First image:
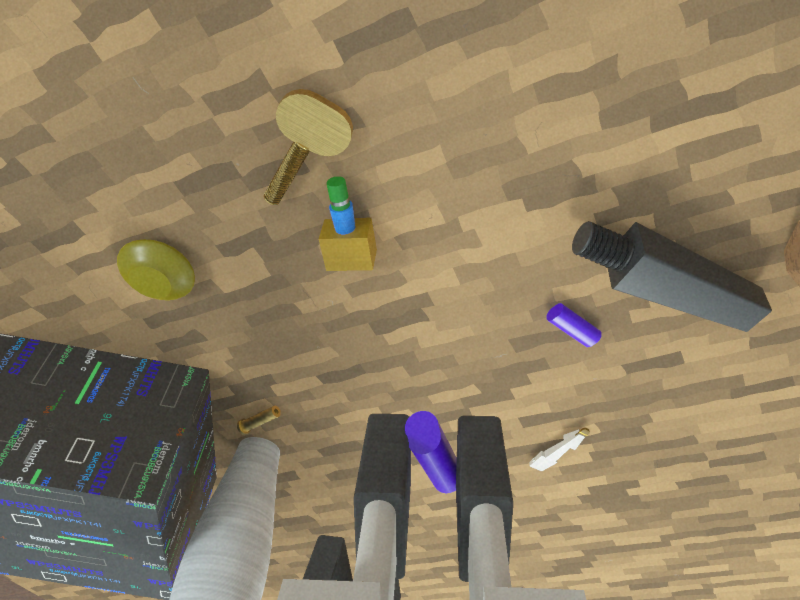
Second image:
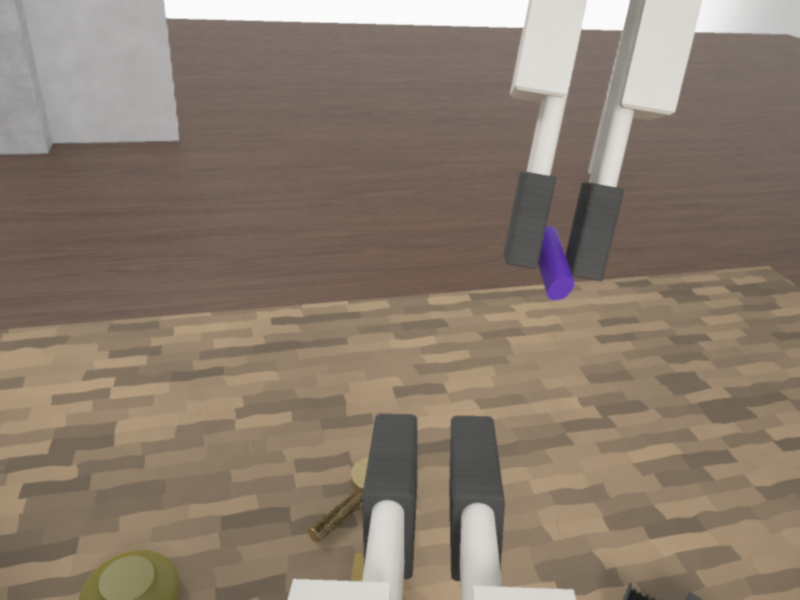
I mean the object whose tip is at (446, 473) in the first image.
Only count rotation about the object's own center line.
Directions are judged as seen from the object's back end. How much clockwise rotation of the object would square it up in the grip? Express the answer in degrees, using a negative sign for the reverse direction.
12
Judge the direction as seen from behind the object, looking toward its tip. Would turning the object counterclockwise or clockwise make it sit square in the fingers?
Clockwise
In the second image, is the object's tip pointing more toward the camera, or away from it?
Toward
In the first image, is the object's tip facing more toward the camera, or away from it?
Away
